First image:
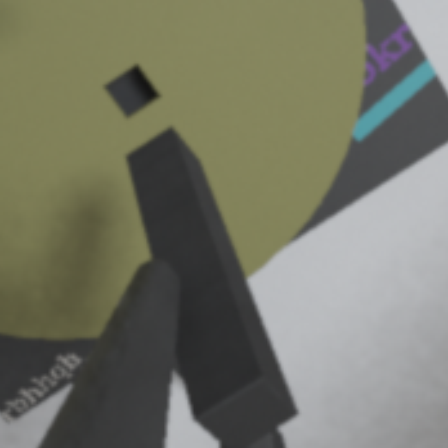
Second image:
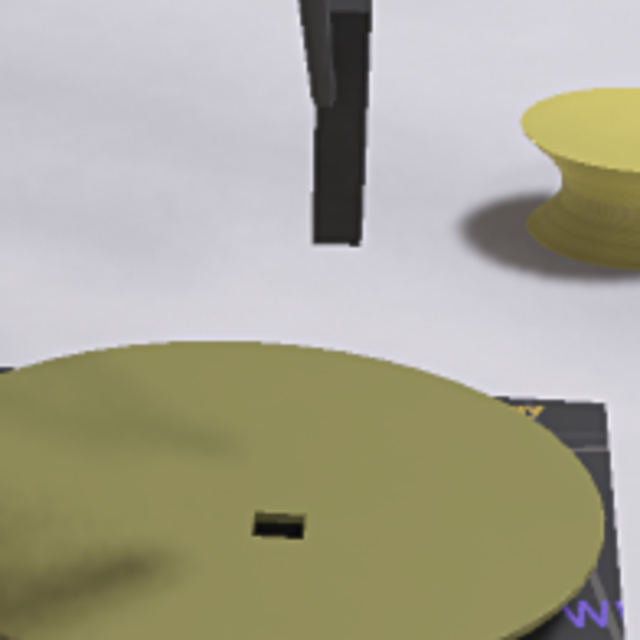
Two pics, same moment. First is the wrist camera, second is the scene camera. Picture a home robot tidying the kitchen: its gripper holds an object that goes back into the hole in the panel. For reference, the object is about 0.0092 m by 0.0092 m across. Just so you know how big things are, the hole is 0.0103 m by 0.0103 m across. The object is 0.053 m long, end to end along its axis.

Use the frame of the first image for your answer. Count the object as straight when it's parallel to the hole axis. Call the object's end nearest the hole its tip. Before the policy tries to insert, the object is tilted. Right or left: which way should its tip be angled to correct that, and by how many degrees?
Right, 8 degrees
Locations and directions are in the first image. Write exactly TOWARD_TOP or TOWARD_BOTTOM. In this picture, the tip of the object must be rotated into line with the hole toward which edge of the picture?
TOWARD_BOTTOM
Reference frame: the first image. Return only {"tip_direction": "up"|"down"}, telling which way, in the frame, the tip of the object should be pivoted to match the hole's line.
{"tip_direction": "down"}
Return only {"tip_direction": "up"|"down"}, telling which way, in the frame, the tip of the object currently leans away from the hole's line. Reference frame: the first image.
{"tip_direction": "up"}
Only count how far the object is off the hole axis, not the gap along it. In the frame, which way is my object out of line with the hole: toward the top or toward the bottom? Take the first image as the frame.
top
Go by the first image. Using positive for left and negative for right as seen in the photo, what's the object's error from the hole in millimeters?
-6 mm
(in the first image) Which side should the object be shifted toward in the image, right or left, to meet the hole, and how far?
Left, 6 mm
